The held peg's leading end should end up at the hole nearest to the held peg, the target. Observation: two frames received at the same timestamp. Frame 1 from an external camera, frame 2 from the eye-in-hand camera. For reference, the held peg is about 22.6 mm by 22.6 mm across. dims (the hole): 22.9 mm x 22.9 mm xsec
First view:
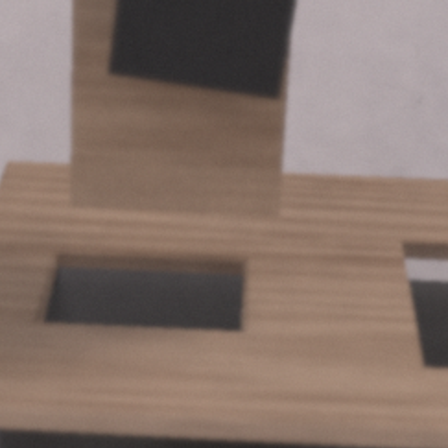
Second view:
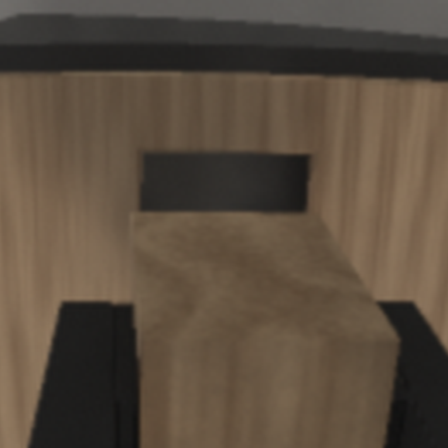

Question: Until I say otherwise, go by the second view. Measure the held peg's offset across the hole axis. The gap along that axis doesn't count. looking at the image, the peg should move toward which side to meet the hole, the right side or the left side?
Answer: the right side
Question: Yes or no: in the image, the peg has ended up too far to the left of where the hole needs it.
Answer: Yes
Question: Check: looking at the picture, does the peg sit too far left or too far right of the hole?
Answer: Too far left
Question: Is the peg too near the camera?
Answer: No
